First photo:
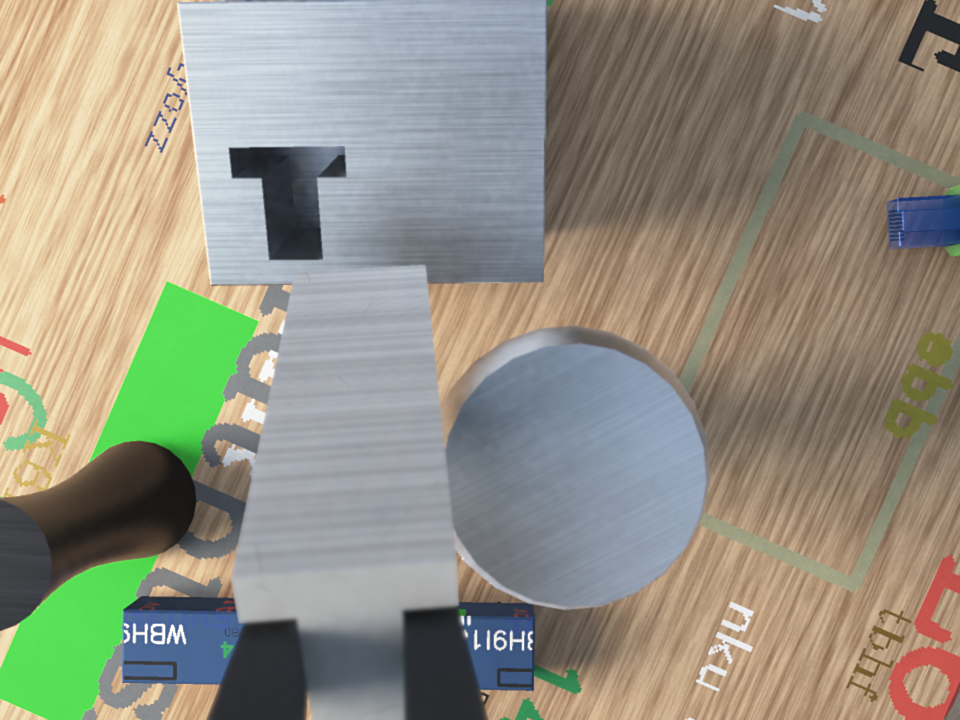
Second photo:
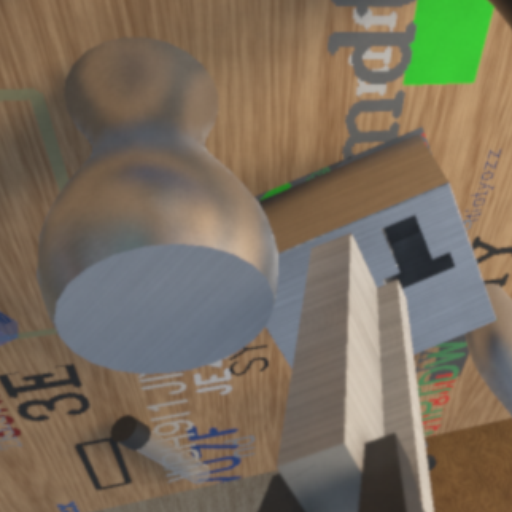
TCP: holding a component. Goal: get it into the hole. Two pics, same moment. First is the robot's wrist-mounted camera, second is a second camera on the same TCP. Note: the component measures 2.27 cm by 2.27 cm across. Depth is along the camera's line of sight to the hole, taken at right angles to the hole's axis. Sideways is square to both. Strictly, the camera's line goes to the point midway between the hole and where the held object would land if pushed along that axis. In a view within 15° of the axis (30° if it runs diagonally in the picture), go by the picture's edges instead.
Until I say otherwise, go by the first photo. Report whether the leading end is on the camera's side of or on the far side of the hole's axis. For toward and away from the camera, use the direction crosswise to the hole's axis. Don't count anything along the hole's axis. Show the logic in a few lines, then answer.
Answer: The first photo: leading end at x=365, y=326, hole at x=291, y=204
The second photo: leading end at x=349, y=277, hole at x=410, y=252
Let g be the gap along the axis, d the offset away from the first photo's camera, and s the offset to the right in the first photo
s ≈ 23.6 mm
In the first photo it looks 7.0 mm out along the axis: 0.28 g + 0.94 d - 0.21 s = 7.0
In the second photo it looks 0.0 mm out along the axis: 0.52 g - 0.71 d - 0.47 s = 0.0
Solving: g = 27.5 mm, d = 4.5 mm
Final answer: far side

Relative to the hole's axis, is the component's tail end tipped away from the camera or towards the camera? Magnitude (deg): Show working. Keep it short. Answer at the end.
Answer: Leading end at x=365, y=326
50 mm back along its center line: x=359, y=490
If it were straight, that would be at x=320, y=450
The difference has a component of 17.7 px away from the camera
At about 6.79 px/mm, that's 17.7 / 6.79 = 2.6 mm
Its tail end leans asin(2.6 / 50) = 3° that way, so its leading end points towards the camera
Final answer: away, 3 degrees

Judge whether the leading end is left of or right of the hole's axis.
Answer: right

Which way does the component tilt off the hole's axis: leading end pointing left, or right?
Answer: left
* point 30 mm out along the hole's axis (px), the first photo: x=257, y=240
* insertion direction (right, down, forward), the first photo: [0.01, -0.36, 0.93]
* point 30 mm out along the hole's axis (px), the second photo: x=432, y=305
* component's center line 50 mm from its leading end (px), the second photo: x=345, y=392
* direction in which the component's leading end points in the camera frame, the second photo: [-0.09, -0.47, 0.88]
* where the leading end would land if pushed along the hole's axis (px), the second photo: x=337, y=229
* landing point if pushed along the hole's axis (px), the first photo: x=381, y=283

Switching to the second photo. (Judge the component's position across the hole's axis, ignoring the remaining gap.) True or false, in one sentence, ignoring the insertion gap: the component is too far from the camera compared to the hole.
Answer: False, it is not too far from the camera.

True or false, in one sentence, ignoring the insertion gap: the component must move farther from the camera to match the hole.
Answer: True, it must move farther from the camera.
